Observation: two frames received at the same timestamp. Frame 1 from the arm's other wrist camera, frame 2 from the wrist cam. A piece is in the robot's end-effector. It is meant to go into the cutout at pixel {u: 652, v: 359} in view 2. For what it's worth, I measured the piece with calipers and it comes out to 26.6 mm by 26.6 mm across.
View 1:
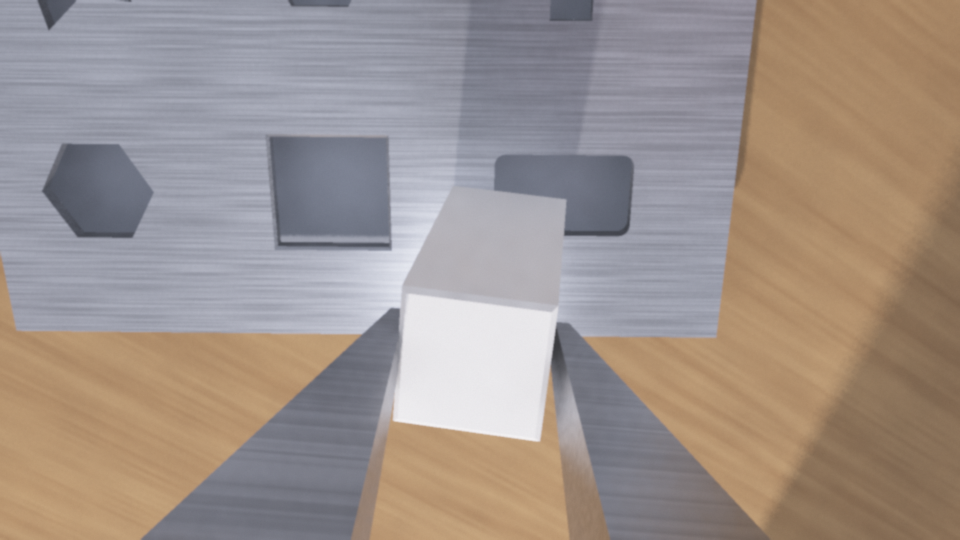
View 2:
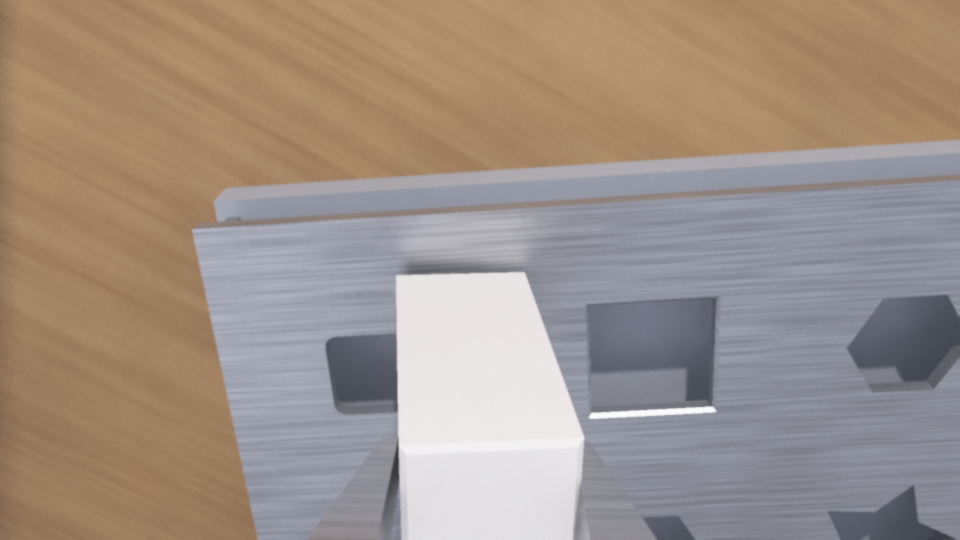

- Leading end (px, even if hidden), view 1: [503, 244]
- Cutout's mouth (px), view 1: [330, 193]
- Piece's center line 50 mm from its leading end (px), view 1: [480, 334]
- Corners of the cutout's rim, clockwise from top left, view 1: [268, 137], [385, 138], [389, 248], [277, 247]
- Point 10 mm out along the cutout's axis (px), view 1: [323, 206]
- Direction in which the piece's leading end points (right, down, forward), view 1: [0.11, -0.36, 0.92]
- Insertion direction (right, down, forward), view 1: [0.01, -0.37, 0.93]
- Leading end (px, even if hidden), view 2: [460, 329]
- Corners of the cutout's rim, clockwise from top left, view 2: [589, 307], [717, 299], [713, 409], [592, 415]
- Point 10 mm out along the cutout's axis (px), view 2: [660, 382]
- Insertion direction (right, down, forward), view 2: [0.02, -0.39, 0.92]
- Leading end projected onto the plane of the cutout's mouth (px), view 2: [460, 323]
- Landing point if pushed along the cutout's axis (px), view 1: [503, 240]
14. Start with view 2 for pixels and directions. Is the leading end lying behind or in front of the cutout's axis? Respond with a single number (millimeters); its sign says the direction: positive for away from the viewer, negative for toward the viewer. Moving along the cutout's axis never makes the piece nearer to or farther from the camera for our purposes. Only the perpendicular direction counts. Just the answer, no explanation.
-14.9
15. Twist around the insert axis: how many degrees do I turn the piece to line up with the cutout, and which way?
5°, counterclockwise
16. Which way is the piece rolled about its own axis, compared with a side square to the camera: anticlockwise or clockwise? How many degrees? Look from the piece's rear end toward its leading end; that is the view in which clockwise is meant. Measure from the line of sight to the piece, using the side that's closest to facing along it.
Clockwise, 8°
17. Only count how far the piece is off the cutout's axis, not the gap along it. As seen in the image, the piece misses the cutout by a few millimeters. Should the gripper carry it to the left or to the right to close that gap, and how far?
To the right, 40.2 mm
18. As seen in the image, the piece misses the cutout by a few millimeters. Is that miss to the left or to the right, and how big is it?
To the left, 40.2 mm
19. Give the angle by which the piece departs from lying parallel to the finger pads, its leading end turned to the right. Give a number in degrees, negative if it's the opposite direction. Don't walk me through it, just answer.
-6
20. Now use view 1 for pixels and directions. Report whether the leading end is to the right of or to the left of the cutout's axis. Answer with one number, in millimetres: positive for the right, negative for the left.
+42.8
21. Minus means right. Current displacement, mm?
-42.8 mm
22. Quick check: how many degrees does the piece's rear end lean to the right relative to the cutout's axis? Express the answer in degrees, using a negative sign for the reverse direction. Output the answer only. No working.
-6
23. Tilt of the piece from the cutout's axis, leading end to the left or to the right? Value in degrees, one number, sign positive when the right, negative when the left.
+6
